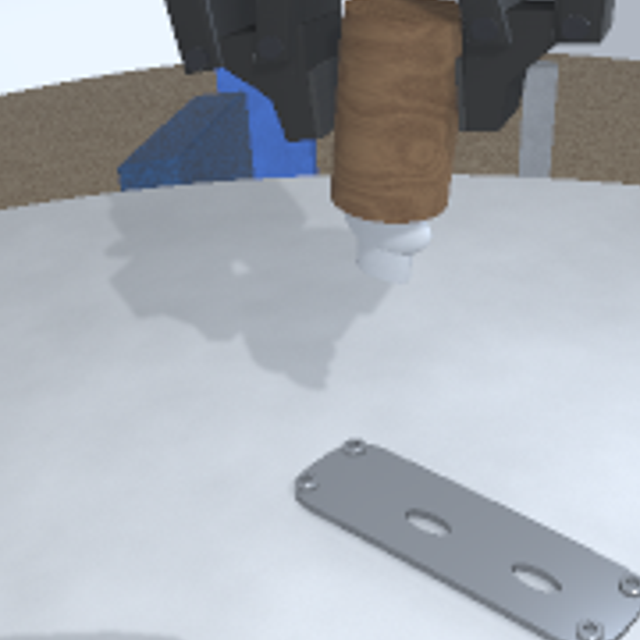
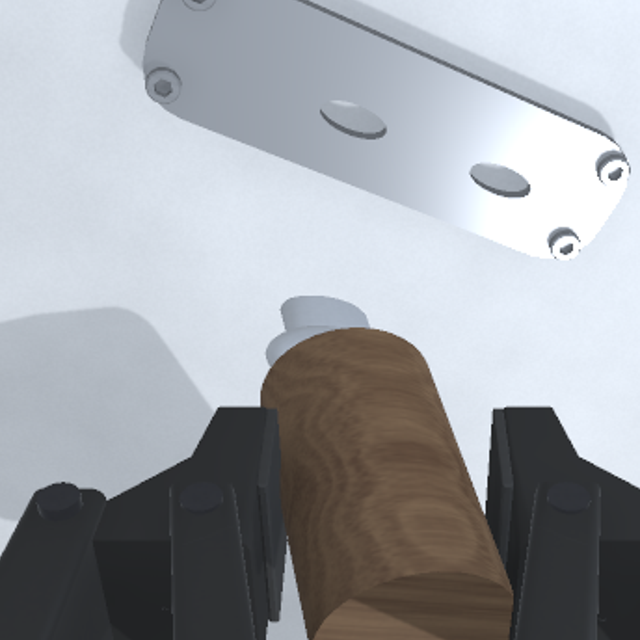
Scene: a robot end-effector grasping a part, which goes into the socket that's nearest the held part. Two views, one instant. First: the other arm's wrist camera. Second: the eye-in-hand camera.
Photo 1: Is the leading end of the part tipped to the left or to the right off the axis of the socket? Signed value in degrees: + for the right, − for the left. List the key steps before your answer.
Leading end at (382,272)
50 mm back along its center line: (403,58)
If it were straight, that would be at (377,52)
The difference has a component of 26.7 px to the right
At about 5.39 px/mm, that's 26.7 / 5.39 = 5.0 mm
Its back end leans asin(5.0 / 50) = 6° that way, so its leading end points to the left
So: -6

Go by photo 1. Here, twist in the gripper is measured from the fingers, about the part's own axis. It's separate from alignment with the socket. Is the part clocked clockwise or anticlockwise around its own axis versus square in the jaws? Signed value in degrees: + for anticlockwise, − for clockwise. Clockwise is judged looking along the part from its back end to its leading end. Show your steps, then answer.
Across its leading end, its midline runs from (359,263) to (406,282)
Square in the fingers, that would run from (354,267) to (411,277)
So it's rolled about 21° clockwise
So: -21

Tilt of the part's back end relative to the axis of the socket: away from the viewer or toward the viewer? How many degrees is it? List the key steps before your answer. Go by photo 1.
If it were straight, the part would be seen about 64° from end-on
It's seen about 59° from end-on
Its back end leans 64 - 59 = 5° toward the viewer, so its leading end points away from the viewer
So: 5 deg toward

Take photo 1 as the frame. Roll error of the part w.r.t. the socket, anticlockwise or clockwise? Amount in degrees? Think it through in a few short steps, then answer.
Across its leading end, its midline runs from (359,263) to (406,282)
Matched to the socket, that would run from (361,262) to (405,283)
So it's rolled about 6° anticlockwise
So: 6 deg anticlockwise

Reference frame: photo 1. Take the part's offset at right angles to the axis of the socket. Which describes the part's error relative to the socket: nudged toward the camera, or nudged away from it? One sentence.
It's nudged away from the camera.

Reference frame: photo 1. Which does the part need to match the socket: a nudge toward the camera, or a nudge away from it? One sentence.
It needs a nudge toward the camera.

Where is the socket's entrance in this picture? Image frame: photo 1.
(428,521)

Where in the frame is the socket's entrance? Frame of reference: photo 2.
(353,120)

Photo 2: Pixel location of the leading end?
(323,311)

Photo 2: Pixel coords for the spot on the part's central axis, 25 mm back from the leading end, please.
(355,424)

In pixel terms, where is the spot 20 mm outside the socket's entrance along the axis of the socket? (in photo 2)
(361,166)

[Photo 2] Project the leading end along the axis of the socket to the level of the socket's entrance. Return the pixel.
(305,112)

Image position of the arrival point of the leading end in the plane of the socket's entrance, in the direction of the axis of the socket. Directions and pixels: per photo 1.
(394,511)

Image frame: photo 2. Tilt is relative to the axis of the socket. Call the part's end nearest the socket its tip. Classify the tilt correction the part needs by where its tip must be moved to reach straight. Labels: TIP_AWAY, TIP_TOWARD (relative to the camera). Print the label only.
TIP_AWAY

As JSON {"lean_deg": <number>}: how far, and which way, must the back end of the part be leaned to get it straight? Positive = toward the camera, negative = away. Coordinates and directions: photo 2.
{"lean_deg": 4}
